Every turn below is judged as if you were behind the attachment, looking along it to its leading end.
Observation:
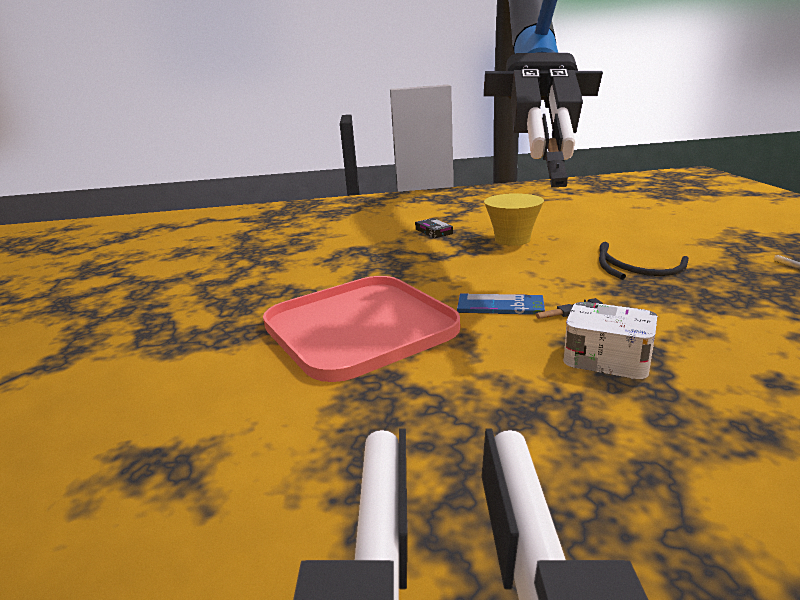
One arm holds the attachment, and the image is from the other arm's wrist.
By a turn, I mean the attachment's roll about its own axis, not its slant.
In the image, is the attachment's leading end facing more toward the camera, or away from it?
toward
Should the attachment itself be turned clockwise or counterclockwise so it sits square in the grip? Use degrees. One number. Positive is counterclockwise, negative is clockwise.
6
